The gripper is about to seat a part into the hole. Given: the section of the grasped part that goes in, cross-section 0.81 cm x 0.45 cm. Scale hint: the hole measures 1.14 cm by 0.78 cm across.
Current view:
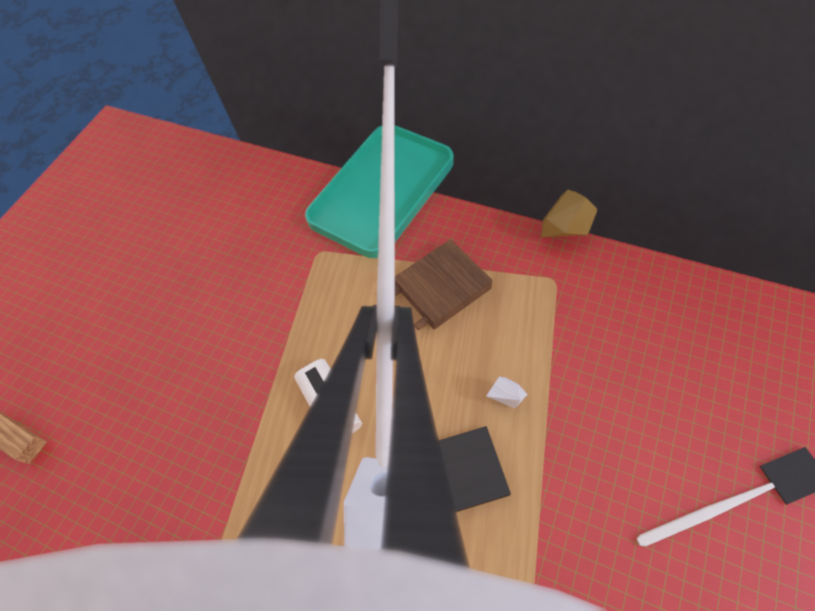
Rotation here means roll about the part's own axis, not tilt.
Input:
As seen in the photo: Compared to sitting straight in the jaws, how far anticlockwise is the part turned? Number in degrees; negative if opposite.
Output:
0
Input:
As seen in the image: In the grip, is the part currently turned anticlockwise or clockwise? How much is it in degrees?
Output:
0°
